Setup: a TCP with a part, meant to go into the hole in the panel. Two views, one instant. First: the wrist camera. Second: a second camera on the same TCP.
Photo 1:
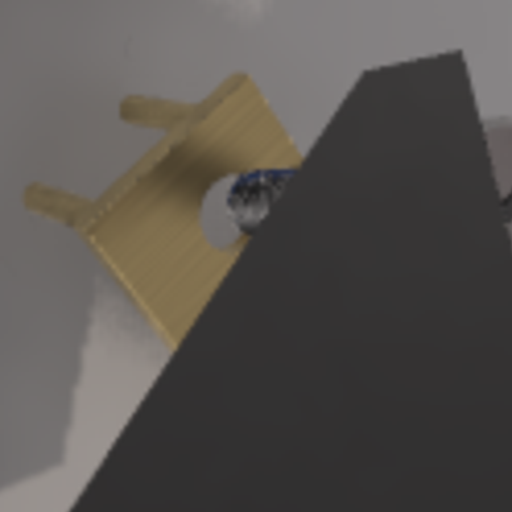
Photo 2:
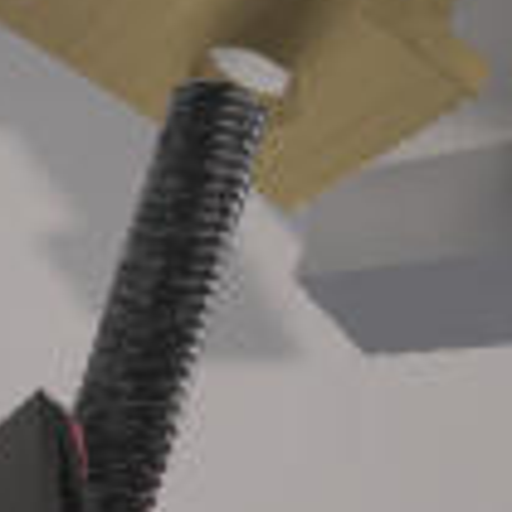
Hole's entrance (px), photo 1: [234, 214]
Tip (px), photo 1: [256, 203]
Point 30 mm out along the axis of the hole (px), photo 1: [360, 248]
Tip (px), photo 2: [219, 103]
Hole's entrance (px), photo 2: [246, 88]
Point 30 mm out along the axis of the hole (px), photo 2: [128, 341]
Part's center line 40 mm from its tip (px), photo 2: [106, 480]
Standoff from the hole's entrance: 0.8 mm
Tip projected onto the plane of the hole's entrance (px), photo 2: [222, 97]
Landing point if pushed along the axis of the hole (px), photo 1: [253, 202]

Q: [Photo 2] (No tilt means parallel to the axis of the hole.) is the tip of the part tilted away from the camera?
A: no

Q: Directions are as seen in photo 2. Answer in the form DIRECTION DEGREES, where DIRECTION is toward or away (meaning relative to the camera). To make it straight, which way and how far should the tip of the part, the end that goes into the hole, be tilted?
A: away 4

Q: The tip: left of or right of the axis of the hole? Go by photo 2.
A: Left

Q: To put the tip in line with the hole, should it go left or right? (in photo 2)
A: Right

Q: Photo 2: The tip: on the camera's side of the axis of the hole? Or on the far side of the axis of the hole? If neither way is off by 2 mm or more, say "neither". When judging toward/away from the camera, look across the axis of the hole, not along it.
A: Far side

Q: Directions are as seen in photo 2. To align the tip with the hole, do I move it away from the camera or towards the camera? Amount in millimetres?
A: Towards, 3.0 mm

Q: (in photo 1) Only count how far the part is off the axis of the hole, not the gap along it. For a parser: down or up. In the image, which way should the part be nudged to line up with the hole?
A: down

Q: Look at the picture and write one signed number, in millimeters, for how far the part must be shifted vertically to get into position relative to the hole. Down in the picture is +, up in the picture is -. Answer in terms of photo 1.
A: +2.3 mm
